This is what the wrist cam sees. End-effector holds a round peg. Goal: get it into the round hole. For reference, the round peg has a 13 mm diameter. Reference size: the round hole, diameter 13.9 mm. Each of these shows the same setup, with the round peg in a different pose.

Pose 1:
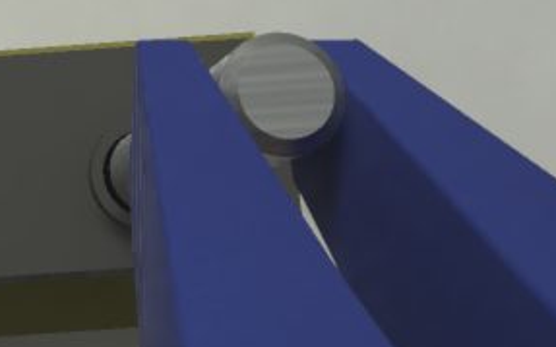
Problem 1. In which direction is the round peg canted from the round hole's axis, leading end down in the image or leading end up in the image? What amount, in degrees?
0°
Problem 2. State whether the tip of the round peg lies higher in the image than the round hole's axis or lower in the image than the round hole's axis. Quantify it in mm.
Lower, 0.2 mm
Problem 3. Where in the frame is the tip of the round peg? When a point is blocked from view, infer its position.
[150, 172]
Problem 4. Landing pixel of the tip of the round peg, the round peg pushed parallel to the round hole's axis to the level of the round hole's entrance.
[146, 174]

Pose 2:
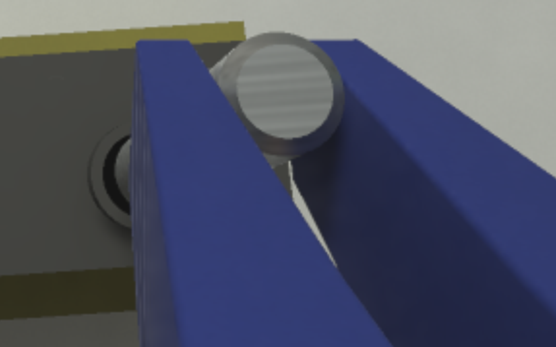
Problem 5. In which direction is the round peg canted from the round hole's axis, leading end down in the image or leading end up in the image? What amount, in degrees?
Down, 3°
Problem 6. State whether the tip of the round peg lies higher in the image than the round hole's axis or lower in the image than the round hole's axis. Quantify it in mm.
0.0 mm
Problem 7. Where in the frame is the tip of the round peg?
[155, 173]
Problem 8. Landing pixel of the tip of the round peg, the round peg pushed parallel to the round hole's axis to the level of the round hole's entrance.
[146, 175]
